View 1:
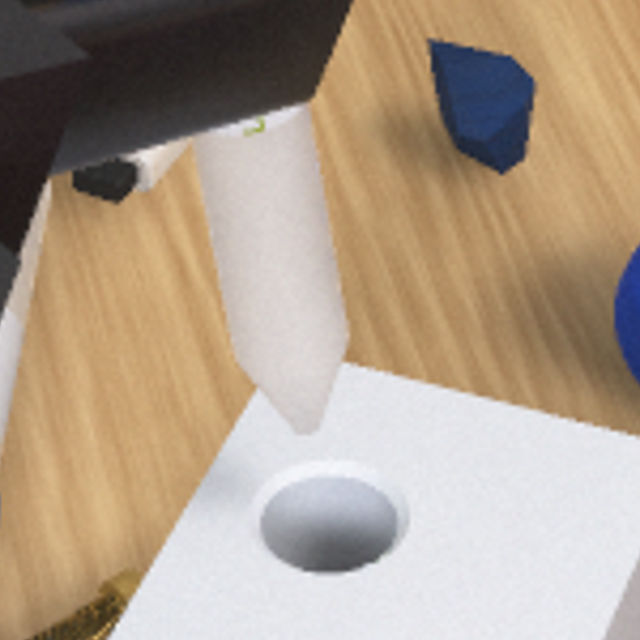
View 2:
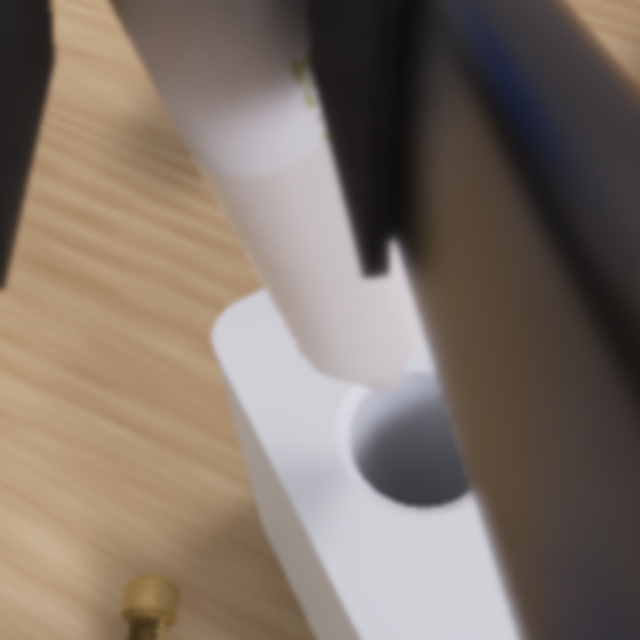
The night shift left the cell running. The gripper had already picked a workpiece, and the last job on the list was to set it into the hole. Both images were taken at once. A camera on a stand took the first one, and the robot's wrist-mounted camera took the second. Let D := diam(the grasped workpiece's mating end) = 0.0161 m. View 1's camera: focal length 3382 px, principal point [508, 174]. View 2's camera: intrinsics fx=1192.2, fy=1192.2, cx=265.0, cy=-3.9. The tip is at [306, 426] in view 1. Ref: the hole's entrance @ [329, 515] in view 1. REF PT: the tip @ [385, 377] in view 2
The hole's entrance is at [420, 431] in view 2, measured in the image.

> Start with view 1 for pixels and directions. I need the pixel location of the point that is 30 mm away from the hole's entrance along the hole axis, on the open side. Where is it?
[328, 358]
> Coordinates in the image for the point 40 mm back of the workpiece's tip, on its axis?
[262, 188]
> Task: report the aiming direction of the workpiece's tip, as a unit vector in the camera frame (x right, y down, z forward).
[0.12, 0.83, 0.54]
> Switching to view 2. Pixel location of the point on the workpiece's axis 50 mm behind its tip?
[272, 131]
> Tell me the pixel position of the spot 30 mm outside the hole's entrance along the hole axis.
[412, 304]
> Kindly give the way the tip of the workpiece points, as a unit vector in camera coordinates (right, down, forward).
[0.29, 0.70, 0.66]
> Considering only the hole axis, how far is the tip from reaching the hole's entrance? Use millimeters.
15 mm
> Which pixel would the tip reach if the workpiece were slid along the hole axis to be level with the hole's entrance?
[391, 436]
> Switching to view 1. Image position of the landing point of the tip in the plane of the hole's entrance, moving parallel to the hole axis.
[307, 503]
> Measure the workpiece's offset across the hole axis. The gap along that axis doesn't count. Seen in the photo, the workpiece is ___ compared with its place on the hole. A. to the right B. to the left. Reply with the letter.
B
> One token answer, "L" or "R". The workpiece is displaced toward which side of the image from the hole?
L
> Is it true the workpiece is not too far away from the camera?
No
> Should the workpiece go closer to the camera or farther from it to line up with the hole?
Closer
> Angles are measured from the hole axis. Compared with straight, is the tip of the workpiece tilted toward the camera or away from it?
The tip is tilted 7° toward the camera.
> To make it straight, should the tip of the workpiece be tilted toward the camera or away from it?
The tip should be tilted 7° away from the camera.
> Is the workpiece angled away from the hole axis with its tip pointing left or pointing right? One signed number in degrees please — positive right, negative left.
8
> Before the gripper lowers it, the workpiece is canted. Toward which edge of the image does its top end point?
Left
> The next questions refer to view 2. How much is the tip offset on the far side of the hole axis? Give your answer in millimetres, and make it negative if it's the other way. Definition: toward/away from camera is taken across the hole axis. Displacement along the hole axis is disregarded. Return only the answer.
-1
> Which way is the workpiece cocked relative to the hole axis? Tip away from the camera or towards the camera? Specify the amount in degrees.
Away, 2 deg
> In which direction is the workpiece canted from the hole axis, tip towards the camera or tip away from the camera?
Away
